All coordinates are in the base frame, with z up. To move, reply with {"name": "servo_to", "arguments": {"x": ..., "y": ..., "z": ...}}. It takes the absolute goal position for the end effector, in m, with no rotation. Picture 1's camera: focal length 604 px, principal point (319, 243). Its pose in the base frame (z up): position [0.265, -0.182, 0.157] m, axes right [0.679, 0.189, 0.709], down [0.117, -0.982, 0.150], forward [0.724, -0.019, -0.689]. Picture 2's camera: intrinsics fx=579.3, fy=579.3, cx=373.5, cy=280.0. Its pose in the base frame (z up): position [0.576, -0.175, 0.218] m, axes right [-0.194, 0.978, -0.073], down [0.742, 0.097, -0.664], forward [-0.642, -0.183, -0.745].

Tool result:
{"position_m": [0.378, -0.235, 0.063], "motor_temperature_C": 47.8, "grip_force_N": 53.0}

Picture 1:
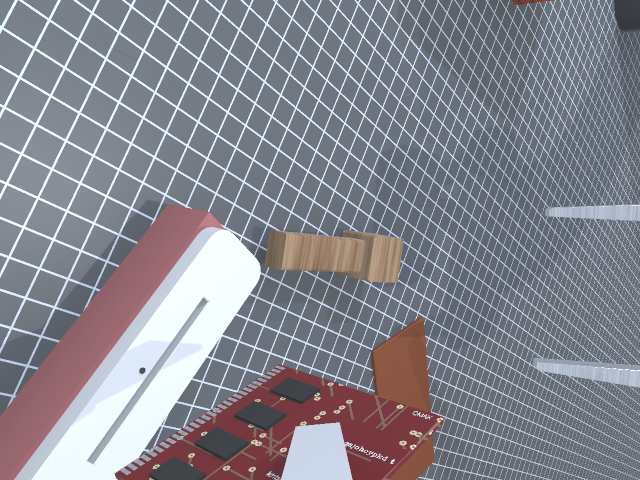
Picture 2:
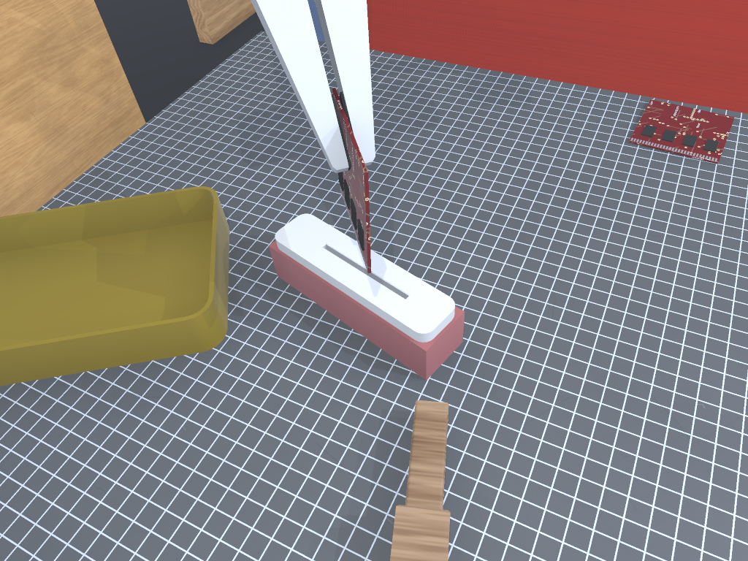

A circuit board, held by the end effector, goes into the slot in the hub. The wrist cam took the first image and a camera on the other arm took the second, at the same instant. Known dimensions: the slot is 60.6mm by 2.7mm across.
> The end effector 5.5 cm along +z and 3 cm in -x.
{"name": "servo_to", "arguments": {"x": 0.348, "y": -0.235, "z": 0.118}}

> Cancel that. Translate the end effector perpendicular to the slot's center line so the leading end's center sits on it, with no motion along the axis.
{"name": "servo_to", "arguments": {"x": 0.377, "y": -0.233, "z": 0.063}}
